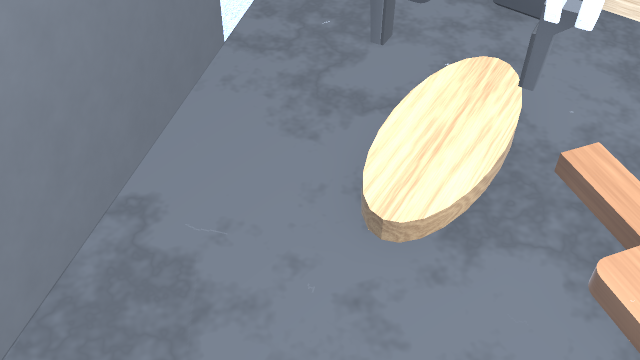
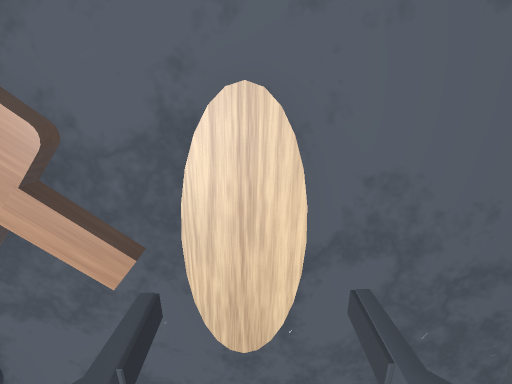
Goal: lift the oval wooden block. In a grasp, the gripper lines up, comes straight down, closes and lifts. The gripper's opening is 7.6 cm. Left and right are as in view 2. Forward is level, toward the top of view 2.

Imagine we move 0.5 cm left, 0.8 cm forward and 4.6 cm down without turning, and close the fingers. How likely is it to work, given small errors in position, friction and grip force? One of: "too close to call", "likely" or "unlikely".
likely

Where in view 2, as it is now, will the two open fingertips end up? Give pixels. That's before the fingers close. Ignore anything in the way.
(177, 232) and (312, 230)

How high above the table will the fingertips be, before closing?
1.2 cm
